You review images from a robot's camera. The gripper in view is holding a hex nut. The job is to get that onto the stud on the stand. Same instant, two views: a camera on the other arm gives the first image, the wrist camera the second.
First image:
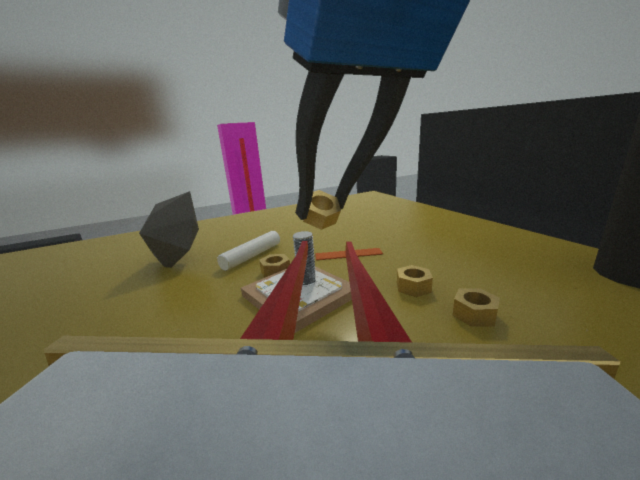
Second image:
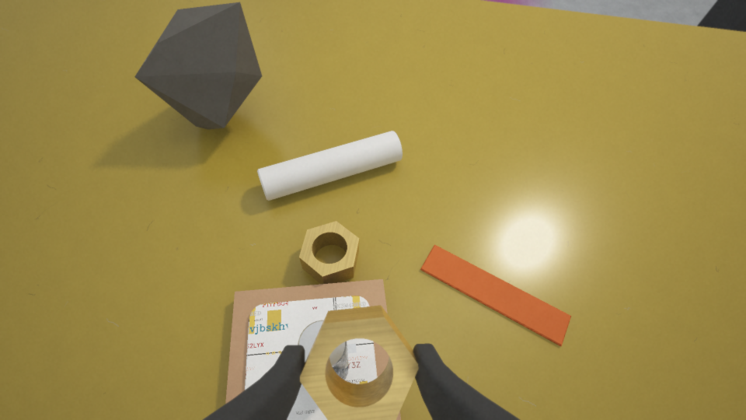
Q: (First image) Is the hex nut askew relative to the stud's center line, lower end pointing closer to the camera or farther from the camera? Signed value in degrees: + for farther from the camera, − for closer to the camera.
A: 27

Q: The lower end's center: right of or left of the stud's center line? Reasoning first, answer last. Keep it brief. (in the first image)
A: Lower end at [318, 216], stud at [302, 234]
Gap along the axis ≈ 16.7 mm
Pushed straight on, it lands at [319, 232]
Its miss has a component of 16.6 px right
Scale that way ≈ 1.03 px/mm
Offset = 16.6 / 1.03 = 16.1 mm
So: right

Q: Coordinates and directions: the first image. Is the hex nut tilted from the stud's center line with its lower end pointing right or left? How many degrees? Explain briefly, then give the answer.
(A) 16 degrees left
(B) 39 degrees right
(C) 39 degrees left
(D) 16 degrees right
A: Lower end at [318, 216]
10 mm back along its center line: [320, 208]
If it were straight, that would be at [317, 205]
The difference has a component of 2.9 px right
At about 1.07 px/mm, that's 2.9 / 1.07 = 2.7 mm
Its tail end leans asin(2.7 / 10) = 16° that way, so its lower end points left
So: A

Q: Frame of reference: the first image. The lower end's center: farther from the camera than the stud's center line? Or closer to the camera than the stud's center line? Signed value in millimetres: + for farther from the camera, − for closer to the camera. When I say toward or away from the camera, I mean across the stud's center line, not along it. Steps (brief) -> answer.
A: The first image: lower end at [318, 216], stud at [302, 234]
The second image: lower end at [359, 353], stud at [322, 343]
Let g be the gap along the axis, d the offset away from the first image's camera, and s the offset to the right in the first image
s ≈ 16.1 mm
In the first image it looks 16.2 mm out along the axis: 0.94 g + 0.33 d - 0.01 s = 16.2
In the second image it looks 11.1 mm across the axis (right is positive): 0.8 d + 0.6 s = 11.1
Solving: g = 16.8 mm, d = 1.8 mm
So: 1.8
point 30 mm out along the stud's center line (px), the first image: [300, 204]
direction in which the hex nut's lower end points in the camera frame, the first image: [-0.24, 0.67, 0.70]
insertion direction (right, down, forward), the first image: [0.06, 0.93, 0.35]
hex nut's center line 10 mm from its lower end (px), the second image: [359, 364]
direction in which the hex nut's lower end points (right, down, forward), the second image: [-0.02, 0.02, 1.00]
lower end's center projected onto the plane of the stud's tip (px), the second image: [358, 363]
